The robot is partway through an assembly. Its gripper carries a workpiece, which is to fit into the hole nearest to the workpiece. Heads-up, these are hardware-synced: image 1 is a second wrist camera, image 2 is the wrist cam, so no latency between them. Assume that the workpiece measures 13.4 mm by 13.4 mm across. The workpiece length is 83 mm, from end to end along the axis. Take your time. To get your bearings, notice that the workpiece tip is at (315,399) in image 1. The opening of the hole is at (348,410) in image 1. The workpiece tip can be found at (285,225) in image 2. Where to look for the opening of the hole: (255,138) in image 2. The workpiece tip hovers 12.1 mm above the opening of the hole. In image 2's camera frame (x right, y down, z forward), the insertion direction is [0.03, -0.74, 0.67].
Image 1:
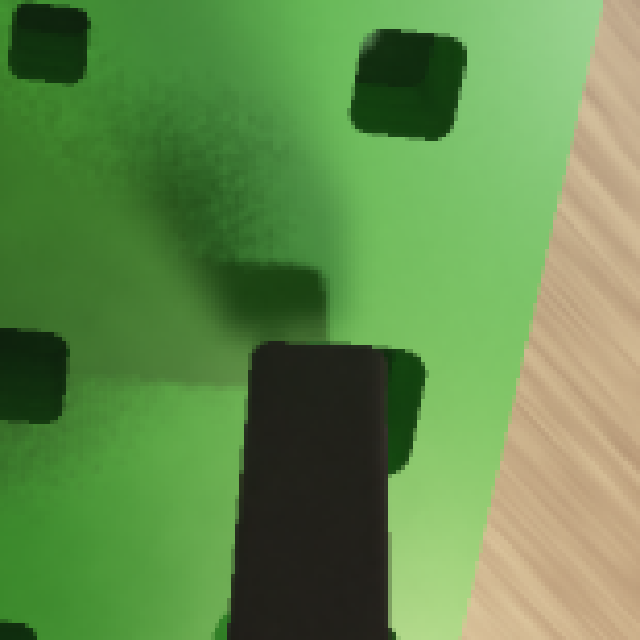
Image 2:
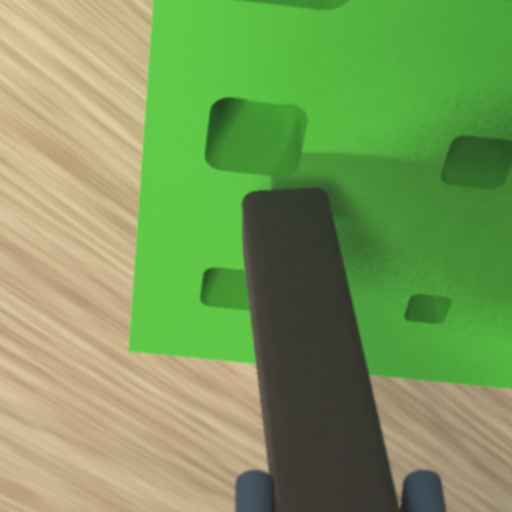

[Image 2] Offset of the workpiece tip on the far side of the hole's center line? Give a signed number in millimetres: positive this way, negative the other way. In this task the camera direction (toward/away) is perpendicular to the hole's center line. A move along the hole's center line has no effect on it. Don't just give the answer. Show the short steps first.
Image 2: tip at (285,225), hole at (255,138)
Image 1: tip at (315,399), hole at (348,410)
Let g be the gap along the axis, d the offset away from image 2's camera, and s the offset to the right in image 2
s ≈ 5.0 mm
In image 2 it looks 13.2 mm out along the axis: 0.65 g + 0.76 d - 0.02 s = 13.2
In image 1 it looks -1.8 mm out along the axis: 0.45 g - 0.86 d - 0.24 s = -1.8
Solving: g = 12.2 mm, d = 7.1 mm
=> +7.1

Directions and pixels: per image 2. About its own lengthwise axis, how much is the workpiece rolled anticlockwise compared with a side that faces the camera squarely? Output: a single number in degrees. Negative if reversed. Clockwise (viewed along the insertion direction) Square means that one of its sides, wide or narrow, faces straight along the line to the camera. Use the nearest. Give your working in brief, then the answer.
Across its tip, its midline runs from (241,227) to (328,223)
Square to the camera, that would run from (242,232) to (327,217)
So it's rolled about 8° clockwise
=> -8

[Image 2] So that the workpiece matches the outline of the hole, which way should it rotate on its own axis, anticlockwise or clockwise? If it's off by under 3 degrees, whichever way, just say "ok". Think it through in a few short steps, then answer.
Across its tip, its midline runs from (241,227) to (328,223)
Matched to the hole, that would run from (242,223) to (327,227)
So it's rolled about 7° anticlockwise
=> Clockwise

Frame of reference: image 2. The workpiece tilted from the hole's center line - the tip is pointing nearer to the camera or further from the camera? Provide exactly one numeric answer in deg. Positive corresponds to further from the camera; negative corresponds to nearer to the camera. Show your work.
If it were straight, the workpiece would be seen about 45° from end-on
It's seen about 35° from end-on
Its rear end leans 45 - 35 = 10° nearer to the camera, so its tip points further from the camera
=> +10

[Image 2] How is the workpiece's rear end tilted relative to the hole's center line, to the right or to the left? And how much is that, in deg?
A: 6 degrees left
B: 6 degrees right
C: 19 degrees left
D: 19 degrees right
B

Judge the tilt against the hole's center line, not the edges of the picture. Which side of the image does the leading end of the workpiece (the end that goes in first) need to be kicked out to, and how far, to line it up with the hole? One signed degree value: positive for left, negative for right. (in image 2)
-6°

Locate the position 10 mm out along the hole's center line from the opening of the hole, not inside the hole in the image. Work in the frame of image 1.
(359,452)

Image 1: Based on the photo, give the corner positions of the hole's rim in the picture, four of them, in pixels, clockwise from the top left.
(289,337), (431,352), (405,480), (267,466)

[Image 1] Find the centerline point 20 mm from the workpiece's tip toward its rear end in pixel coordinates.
(311,525)

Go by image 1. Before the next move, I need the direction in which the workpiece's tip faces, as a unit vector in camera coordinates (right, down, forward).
[0.09, -0.59, 0.80]

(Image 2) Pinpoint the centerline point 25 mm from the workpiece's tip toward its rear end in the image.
(302,328)

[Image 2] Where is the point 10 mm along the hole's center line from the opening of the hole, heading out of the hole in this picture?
(253,181)

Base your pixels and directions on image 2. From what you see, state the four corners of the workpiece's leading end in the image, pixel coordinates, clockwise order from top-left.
(241,191), (329,186), (327,257), (242,262)

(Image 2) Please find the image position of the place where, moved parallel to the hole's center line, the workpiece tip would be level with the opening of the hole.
(285,172)

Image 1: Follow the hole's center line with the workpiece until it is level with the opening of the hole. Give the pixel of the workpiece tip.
(305,349)
